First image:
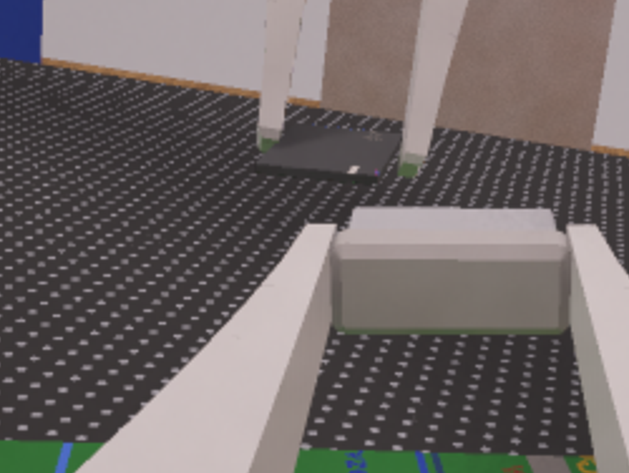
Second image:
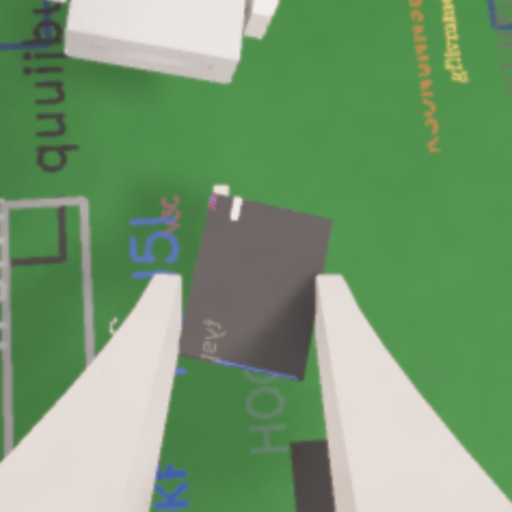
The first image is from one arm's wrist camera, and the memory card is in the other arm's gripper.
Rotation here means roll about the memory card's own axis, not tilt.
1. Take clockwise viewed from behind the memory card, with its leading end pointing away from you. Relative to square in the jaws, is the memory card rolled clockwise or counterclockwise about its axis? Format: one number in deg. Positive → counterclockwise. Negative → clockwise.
-8
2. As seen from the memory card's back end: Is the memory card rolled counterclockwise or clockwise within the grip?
clockwise
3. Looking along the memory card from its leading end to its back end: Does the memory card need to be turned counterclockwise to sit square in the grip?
no
